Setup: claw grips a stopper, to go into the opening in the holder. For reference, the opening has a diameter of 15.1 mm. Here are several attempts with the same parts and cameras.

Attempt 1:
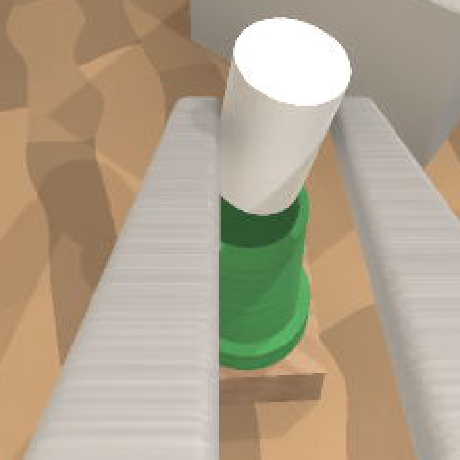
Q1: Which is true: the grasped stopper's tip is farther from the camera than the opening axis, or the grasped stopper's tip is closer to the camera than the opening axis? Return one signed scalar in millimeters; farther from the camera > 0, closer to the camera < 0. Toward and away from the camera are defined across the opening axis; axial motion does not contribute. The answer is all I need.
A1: +2.0
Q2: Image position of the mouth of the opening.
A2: (248, 202)
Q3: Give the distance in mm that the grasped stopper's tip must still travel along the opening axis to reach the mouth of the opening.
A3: 3.8 mm

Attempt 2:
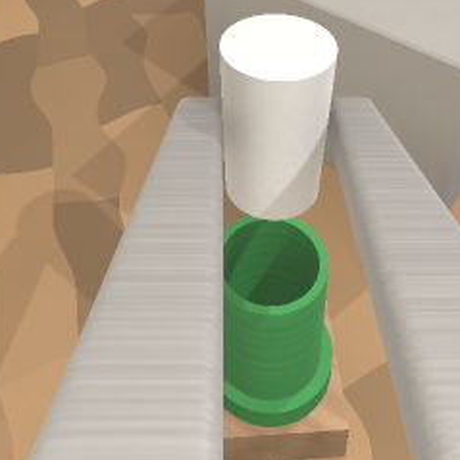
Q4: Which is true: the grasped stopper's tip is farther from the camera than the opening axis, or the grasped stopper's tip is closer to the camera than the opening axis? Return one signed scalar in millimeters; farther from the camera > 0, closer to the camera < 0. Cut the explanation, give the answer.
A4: +1.9
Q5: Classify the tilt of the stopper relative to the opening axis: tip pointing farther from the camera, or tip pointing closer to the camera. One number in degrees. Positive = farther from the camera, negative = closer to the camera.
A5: -7
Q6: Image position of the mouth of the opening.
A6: (269, 260)
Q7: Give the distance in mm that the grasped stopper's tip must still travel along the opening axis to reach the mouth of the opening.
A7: 15.3 mm

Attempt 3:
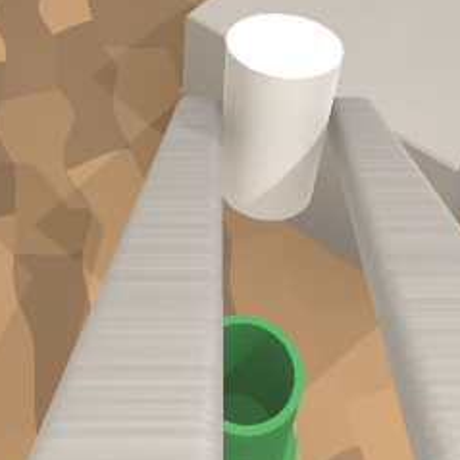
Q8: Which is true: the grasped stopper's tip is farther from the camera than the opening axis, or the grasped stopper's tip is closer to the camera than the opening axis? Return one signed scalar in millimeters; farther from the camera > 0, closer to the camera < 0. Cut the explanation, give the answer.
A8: +14.0
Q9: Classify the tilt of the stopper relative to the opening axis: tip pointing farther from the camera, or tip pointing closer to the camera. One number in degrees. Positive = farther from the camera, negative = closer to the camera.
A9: -10
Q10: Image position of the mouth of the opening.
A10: (244, 371)
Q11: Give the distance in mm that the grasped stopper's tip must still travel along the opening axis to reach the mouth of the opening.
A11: 25.9 mm

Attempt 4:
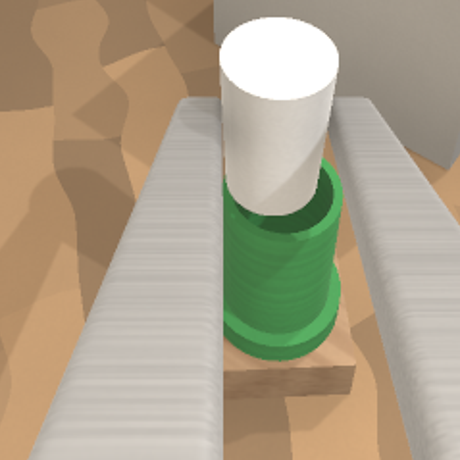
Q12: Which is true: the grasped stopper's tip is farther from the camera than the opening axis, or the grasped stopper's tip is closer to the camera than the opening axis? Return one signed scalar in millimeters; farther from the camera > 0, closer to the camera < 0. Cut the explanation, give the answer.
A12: -0.6
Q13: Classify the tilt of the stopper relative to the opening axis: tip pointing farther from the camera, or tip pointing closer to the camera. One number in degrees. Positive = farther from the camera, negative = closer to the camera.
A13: 0
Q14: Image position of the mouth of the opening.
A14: (282, 189)
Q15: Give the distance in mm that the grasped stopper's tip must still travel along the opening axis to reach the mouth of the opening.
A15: 3.3 mm

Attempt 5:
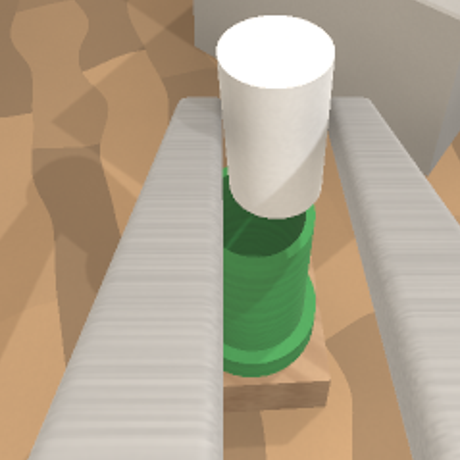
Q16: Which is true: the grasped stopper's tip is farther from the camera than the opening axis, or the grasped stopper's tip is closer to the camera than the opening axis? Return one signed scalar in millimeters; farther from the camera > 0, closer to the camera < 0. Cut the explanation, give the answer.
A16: +1.4
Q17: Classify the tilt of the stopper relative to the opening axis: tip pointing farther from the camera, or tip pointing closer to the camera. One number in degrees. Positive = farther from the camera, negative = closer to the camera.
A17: -6
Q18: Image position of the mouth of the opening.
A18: (254, 210)
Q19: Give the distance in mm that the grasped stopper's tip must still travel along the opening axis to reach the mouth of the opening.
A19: 5.4 mm

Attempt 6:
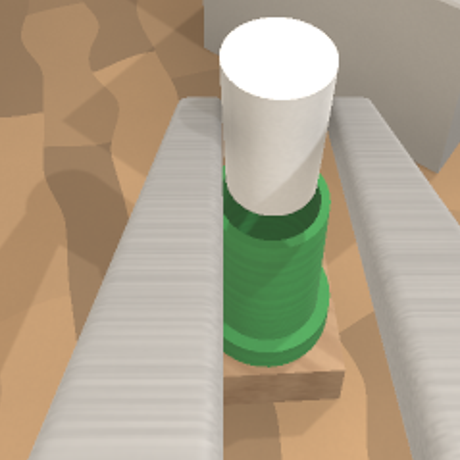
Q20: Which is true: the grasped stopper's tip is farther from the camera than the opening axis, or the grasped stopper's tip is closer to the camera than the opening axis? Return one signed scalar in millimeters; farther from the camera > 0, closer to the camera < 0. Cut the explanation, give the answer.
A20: 0.0
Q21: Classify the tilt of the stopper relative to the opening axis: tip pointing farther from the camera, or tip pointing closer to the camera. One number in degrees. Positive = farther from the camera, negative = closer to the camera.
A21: 0
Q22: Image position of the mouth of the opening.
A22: (270, 196)
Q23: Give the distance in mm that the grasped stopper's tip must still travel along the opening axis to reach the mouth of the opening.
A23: 4.4 mm
